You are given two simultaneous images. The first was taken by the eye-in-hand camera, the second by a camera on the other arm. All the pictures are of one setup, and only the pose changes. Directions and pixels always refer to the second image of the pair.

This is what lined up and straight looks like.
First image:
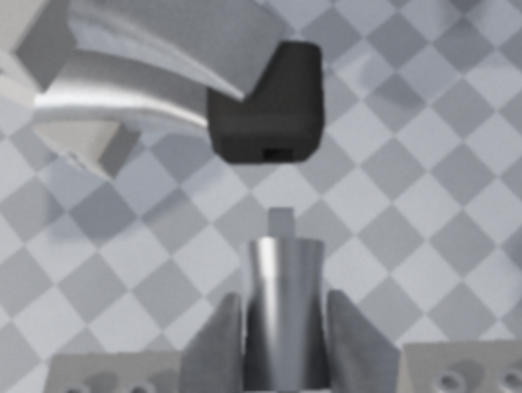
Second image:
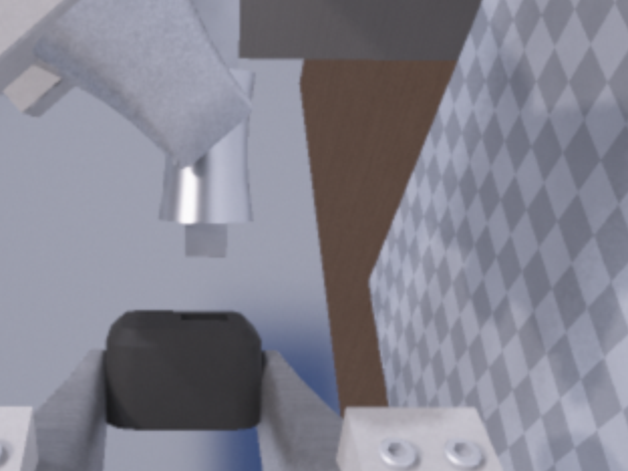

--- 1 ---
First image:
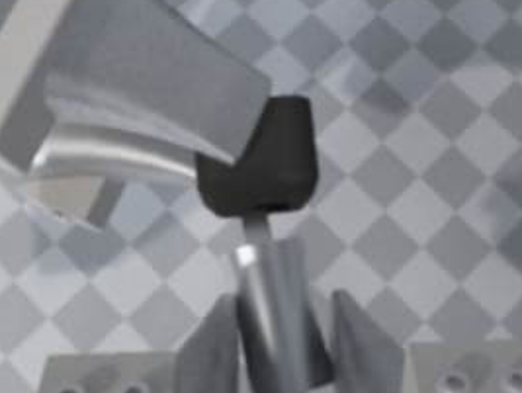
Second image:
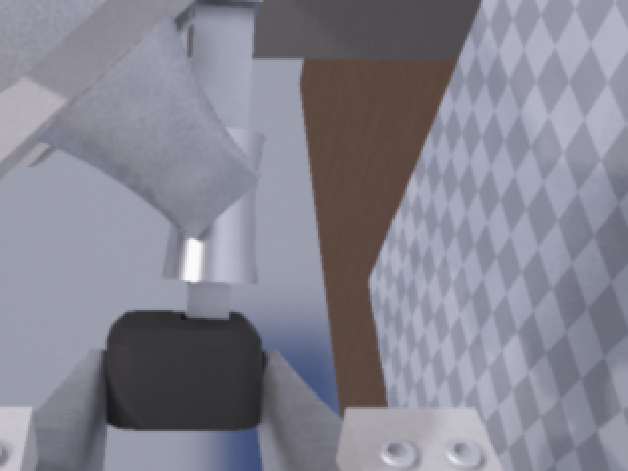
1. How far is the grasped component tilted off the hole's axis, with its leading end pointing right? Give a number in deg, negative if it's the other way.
-2
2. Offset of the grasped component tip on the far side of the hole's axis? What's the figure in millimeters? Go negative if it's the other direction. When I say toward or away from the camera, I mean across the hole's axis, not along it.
-4
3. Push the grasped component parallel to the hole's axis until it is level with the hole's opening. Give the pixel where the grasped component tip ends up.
(207, 321)
